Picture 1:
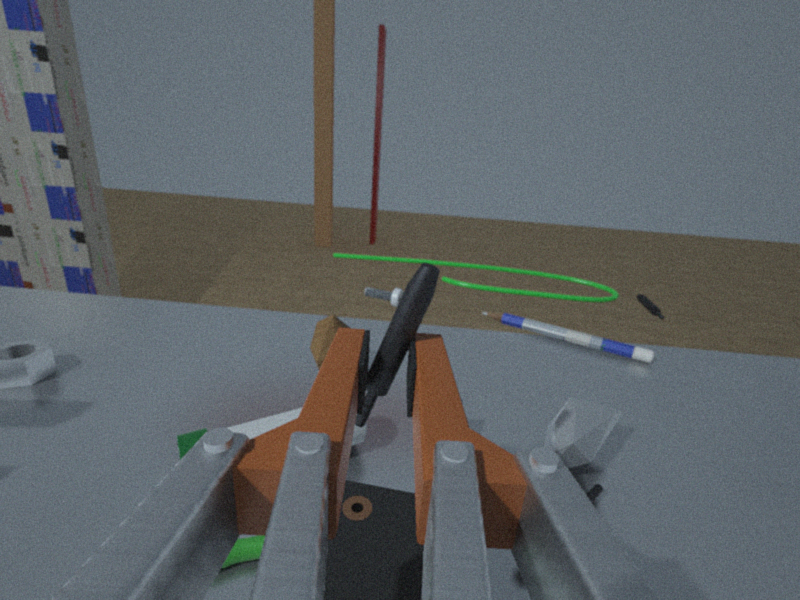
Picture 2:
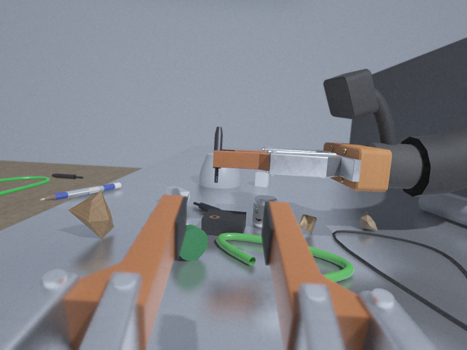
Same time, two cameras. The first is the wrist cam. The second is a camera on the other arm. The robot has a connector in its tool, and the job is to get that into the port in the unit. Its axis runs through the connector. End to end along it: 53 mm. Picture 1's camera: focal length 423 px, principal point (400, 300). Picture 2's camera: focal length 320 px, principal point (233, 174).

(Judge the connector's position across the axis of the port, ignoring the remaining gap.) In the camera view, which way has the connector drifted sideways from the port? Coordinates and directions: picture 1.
To the left
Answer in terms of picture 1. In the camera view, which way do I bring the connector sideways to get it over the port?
To the right
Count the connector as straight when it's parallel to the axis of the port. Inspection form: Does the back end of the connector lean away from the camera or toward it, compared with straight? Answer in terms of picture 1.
The back end leans 2° toward the camera.
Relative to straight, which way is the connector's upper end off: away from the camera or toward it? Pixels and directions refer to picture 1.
Its upper end is off toward the camera.
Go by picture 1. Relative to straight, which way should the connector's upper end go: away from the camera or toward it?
Its upper end should go away from the camera.
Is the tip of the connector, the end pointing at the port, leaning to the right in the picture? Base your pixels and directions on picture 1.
No
